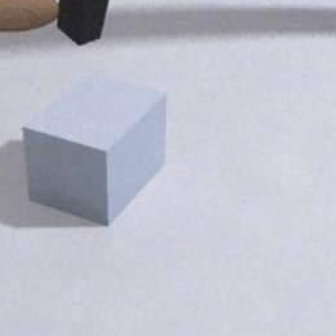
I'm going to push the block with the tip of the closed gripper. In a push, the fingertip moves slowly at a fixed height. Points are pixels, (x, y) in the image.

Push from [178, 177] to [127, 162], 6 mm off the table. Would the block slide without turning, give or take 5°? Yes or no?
No
